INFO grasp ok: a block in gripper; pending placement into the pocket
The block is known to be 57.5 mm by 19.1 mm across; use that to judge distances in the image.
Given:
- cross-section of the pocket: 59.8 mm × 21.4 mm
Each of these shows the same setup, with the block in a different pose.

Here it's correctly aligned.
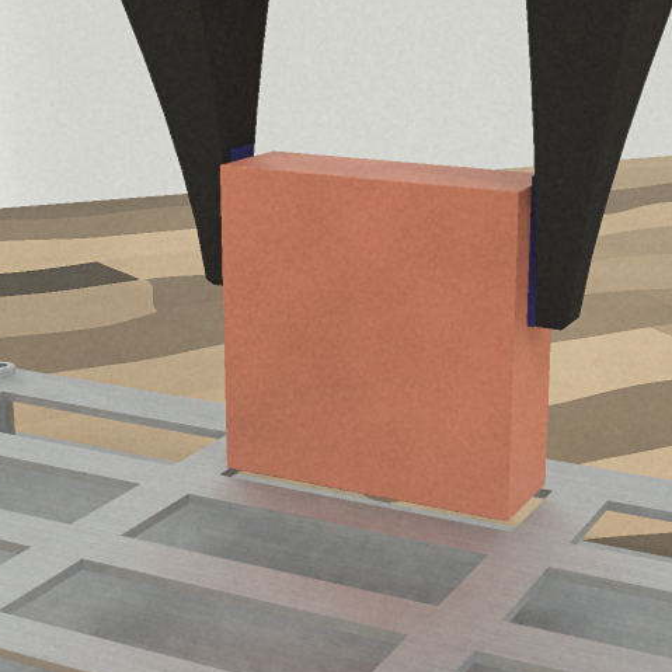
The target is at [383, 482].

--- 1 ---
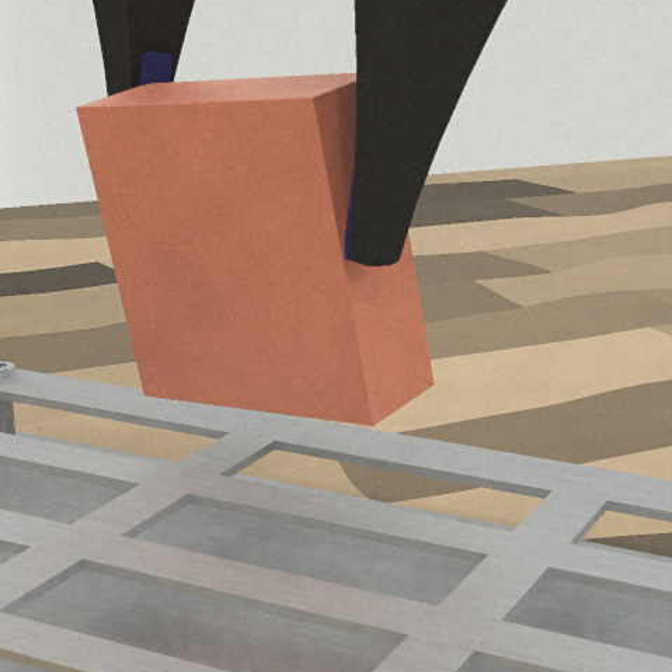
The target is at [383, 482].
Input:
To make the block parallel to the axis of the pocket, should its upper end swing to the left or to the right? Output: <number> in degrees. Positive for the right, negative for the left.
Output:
10.1
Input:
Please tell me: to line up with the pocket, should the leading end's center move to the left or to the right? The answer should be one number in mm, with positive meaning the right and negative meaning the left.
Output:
18.9

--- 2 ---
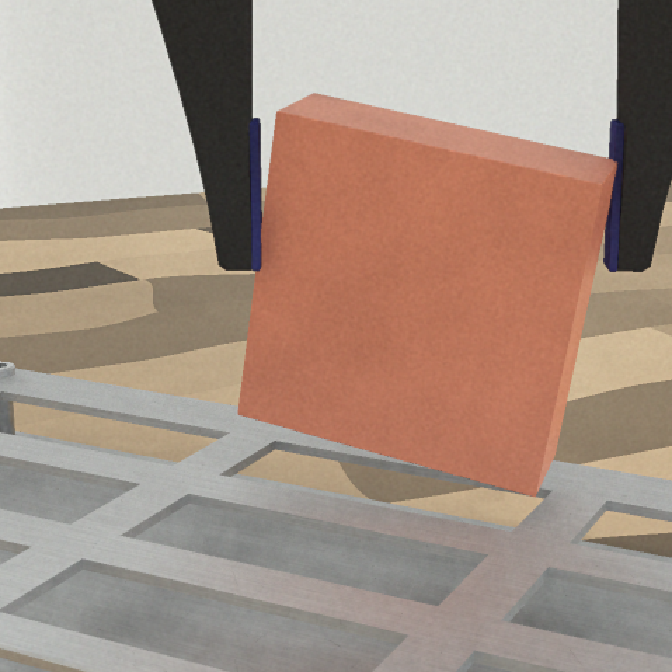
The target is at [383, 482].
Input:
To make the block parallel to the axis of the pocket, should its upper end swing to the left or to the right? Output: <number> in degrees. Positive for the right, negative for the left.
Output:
-8.4
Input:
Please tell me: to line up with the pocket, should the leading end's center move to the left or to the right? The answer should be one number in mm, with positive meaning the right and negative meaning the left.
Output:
-2.5

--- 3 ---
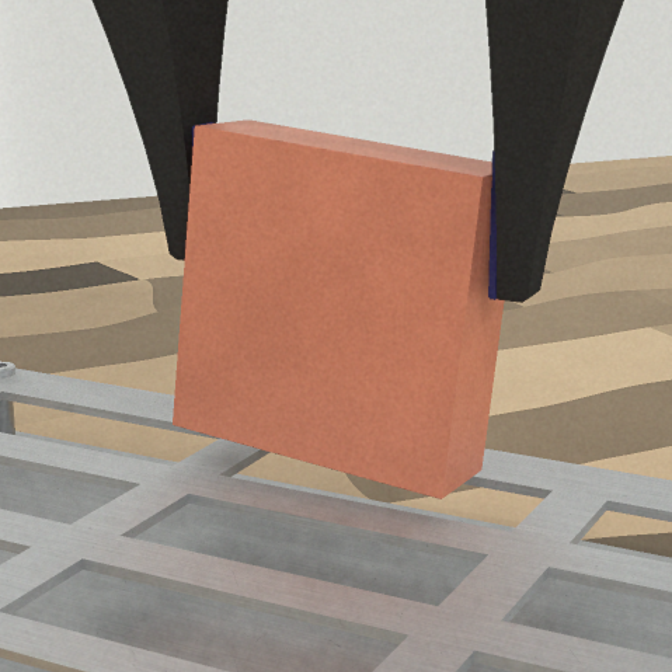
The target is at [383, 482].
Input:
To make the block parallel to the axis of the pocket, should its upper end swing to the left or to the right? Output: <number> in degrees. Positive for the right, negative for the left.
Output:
-5.8
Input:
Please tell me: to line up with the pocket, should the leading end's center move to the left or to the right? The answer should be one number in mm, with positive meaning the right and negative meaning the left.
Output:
11.2

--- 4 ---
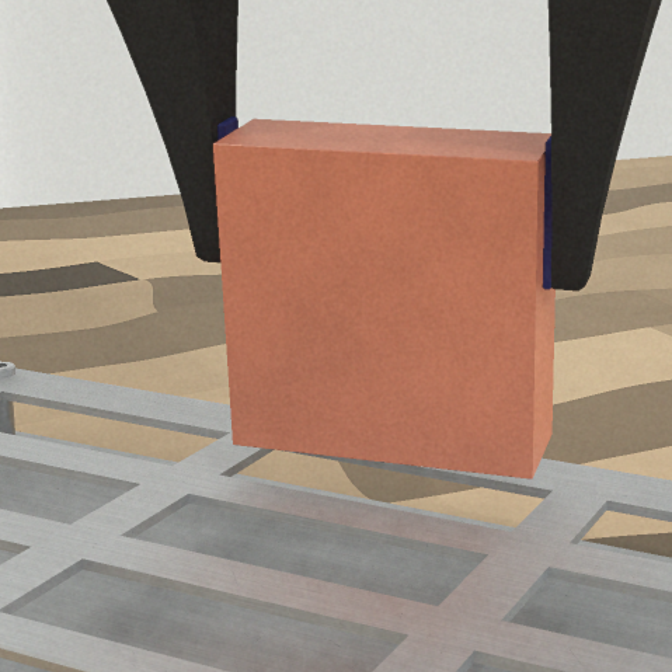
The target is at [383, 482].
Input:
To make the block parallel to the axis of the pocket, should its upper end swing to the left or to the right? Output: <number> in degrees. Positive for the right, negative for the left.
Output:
1.6
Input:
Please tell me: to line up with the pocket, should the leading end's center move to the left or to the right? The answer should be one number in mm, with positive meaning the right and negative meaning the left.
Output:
-1.6

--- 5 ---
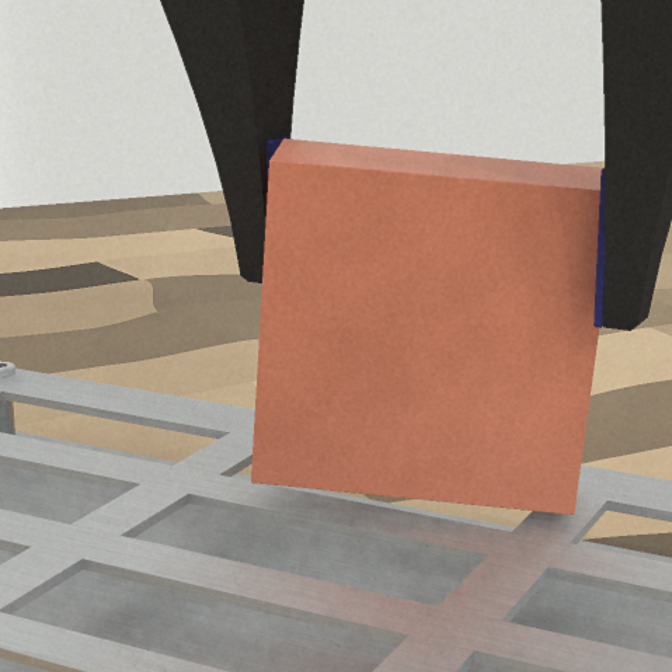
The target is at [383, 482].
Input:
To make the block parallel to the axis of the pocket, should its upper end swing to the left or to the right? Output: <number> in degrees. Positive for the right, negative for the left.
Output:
-4.3
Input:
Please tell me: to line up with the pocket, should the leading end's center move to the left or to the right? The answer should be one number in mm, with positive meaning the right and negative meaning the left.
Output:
-5.6

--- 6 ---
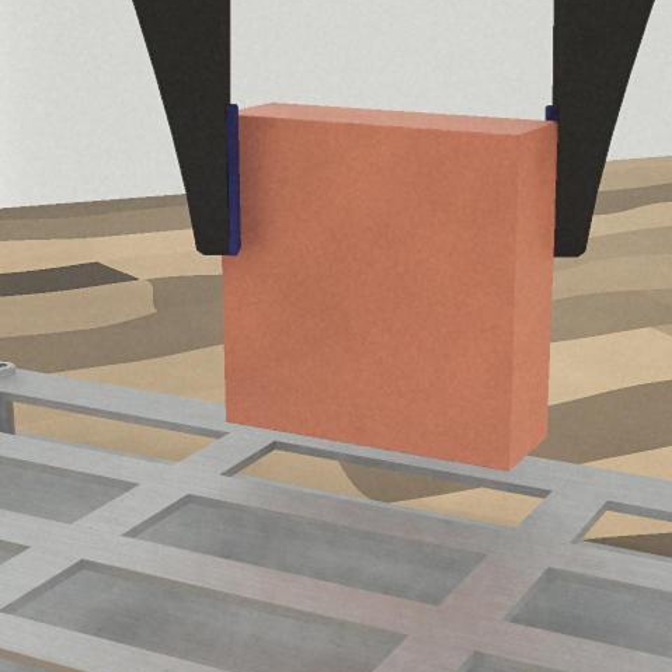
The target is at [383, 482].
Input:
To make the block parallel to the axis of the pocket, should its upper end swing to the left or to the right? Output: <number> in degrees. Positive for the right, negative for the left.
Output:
0.1
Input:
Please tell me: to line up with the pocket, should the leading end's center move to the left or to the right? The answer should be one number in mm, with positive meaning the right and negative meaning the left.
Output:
0.0

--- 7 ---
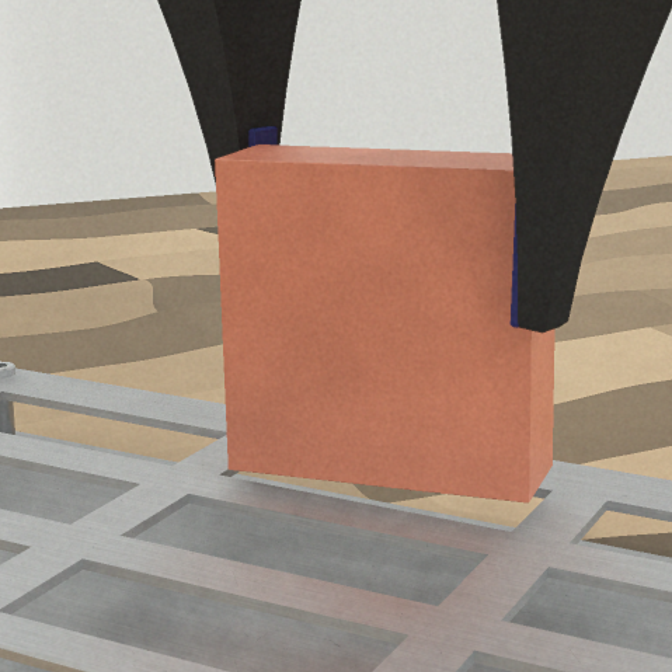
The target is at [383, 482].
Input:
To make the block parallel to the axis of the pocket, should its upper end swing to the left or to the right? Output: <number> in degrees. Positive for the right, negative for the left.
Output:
1.2
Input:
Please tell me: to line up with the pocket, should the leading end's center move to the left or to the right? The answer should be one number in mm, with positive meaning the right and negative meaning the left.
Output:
-1.2
